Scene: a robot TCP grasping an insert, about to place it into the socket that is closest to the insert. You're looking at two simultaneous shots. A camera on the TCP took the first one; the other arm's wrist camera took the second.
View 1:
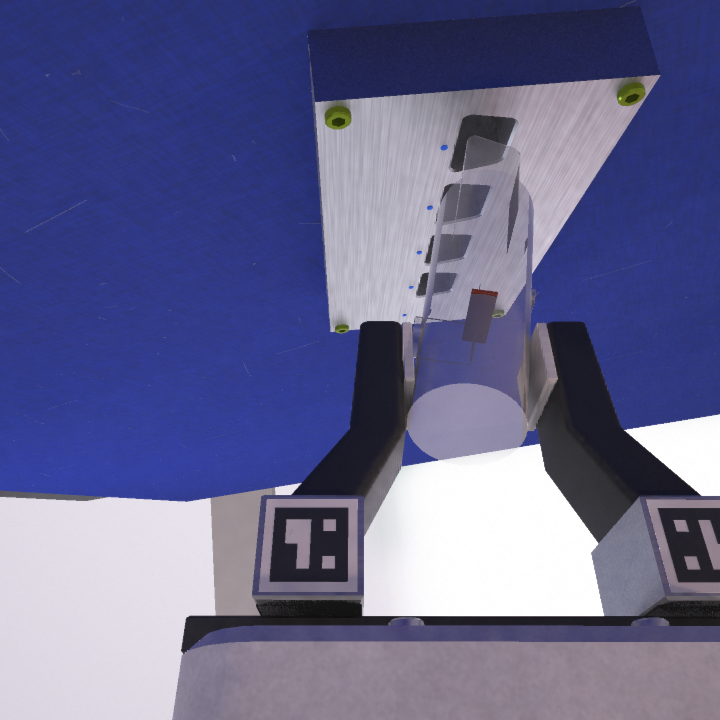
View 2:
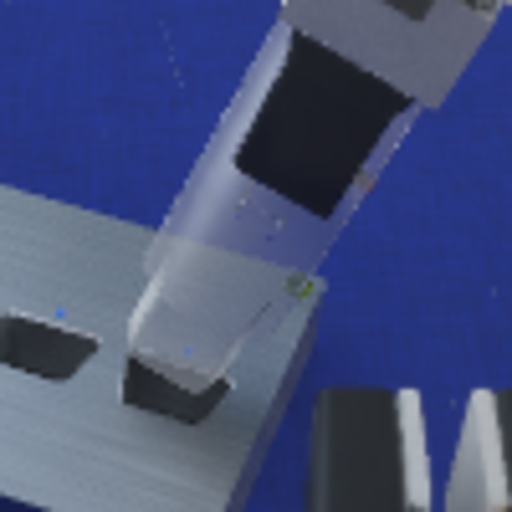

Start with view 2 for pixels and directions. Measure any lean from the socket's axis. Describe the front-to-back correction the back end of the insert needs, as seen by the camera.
Leaning toward the camera
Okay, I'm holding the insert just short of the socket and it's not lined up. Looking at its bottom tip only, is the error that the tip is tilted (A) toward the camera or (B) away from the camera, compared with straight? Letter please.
A
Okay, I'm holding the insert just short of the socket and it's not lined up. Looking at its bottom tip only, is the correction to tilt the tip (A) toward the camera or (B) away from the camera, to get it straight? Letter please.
B
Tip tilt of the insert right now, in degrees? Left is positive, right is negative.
+24°
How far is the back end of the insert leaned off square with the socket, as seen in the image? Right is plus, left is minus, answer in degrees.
24°
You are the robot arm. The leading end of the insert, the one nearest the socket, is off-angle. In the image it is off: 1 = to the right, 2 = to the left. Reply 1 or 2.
2
